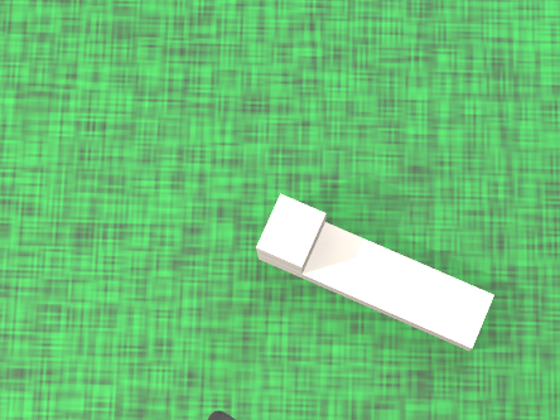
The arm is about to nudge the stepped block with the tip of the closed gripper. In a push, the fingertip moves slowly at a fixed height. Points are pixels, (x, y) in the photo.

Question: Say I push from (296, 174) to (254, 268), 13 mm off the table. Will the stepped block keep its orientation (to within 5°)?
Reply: No.
